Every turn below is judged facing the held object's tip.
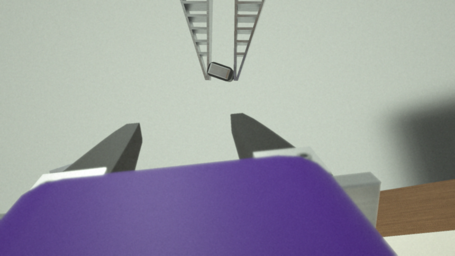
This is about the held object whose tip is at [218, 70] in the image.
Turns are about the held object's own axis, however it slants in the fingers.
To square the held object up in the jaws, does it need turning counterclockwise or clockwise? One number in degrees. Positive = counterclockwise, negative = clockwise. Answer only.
18
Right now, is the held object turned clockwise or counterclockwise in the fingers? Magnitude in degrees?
18° clockwise
